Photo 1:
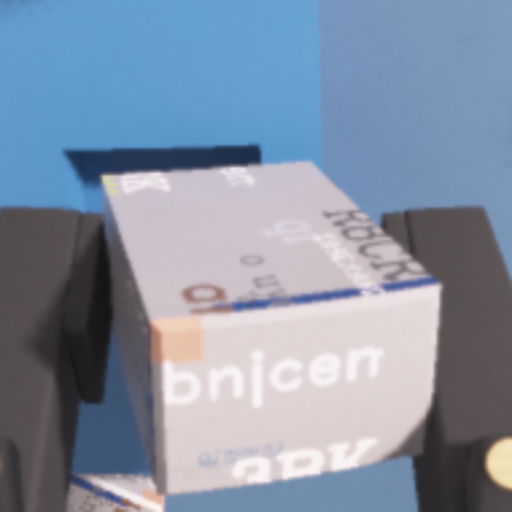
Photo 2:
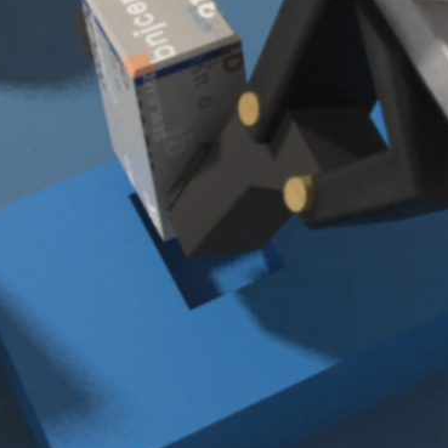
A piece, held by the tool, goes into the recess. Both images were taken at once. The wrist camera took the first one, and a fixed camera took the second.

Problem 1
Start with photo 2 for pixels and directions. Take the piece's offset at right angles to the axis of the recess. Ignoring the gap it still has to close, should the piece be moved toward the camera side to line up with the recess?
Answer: Yes
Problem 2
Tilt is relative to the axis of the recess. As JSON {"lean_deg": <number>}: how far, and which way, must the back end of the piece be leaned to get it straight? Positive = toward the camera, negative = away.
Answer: {"lean_deg": 13}
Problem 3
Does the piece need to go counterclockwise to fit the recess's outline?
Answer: Yes
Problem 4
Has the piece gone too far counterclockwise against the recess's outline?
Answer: No
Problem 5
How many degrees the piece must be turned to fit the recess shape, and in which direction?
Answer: 2° counterclockwise
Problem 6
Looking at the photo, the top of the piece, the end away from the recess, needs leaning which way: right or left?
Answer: right
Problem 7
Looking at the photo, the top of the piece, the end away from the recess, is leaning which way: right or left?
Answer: left
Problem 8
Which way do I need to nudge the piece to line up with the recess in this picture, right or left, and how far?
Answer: Right, 2.8 mm
